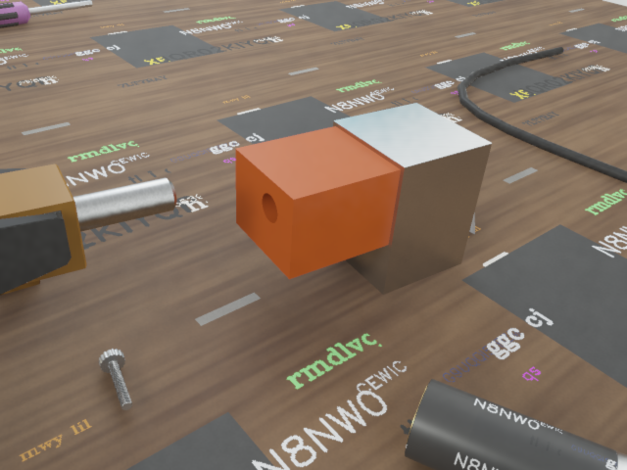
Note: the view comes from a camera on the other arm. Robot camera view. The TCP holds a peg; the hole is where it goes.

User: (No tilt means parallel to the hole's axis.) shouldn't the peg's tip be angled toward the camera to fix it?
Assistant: no
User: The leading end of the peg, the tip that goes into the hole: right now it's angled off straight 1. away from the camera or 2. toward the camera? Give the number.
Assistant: 2
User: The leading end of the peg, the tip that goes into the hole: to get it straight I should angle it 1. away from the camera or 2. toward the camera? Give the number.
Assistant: 1
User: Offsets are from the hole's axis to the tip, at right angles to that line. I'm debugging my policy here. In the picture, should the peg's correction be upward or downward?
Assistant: Downward
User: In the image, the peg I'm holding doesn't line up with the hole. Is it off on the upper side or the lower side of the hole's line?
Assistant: upper
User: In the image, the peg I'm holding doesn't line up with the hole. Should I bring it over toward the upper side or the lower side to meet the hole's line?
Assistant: lower
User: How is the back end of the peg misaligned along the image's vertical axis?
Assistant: Tilted up
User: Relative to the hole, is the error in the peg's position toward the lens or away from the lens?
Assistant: Toward the lens
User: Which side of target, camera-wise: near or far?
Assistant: Near.
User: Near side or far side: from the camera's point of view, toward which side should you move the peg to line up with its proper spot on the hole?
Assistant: Far side
